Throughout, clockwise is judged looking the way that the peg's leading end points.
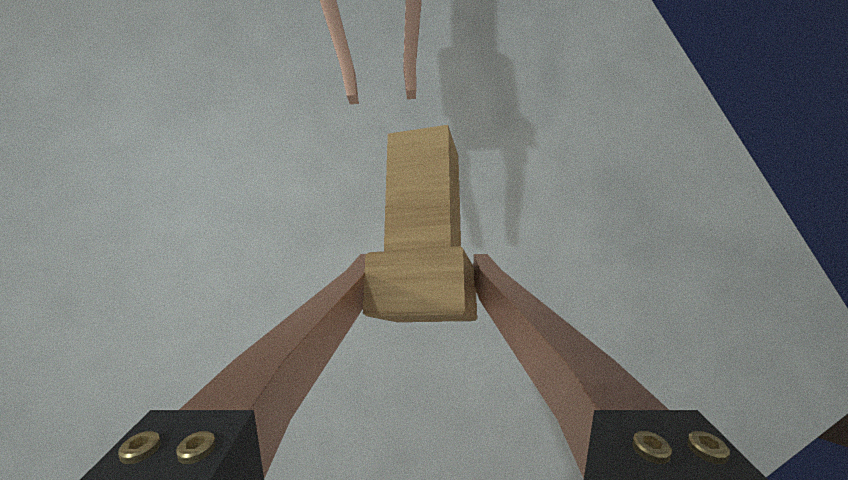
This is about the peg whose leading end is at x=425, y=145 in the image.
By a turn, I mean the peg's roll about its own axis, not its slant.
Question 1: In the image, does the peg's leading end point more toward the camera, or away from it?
away
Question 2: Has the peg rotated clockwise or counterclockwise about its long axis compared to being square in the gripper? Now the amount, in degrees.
counterclockwise, 14°
